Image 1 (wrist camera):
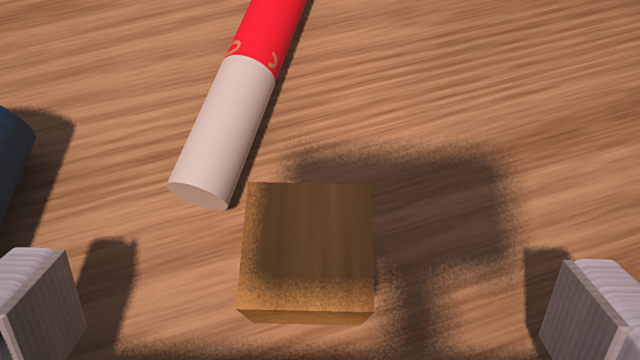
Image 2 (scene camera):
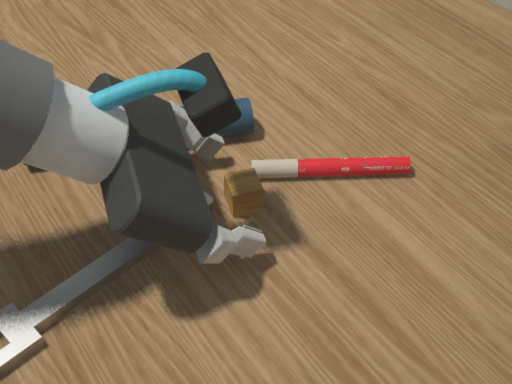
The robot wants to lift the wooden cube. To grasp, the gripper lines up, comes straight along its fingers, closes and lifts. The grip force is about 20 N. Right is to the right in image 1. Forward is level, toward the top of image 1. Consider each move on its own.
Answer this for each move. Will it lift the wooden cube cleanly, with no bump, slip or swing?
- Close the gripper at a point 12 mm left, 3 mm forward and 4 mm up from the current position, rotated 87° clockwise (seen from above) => No.
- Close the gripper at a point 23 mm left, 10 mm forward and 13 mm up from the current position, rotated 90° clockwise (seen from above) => No.
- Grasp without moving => Yes.
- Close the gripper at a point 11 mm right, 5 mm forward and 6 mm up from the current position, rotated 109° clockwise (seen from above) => Yes.
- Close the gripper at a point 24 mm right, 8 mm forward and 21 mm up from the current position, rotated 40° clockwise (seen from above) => No.
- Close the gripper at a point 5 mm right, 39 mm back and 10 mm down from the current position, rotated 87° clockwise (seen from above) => No.
